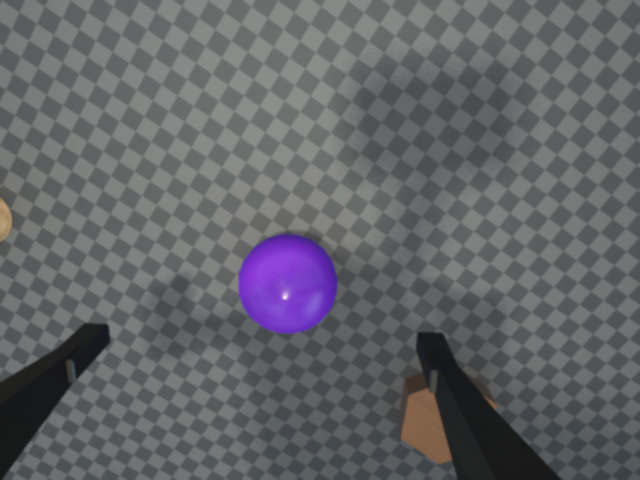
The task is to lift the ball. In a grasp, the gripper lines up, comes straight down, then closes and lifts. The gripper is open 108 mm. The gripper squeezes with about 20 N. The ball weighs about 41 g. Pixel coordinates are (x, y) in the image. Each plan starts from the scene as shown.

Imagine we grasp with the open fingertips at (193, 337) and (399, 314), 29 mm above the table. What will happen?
It slips out as the fingers close.

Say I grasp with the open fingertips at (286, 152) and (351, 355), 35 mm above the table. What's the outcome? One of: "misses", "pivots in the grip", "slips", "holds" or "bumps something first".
slips

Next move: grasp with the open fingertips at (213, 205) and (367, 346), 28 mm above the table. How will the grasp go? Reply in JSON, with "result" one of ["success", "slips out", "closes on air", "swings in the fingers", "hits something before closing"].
{"result": "success"}
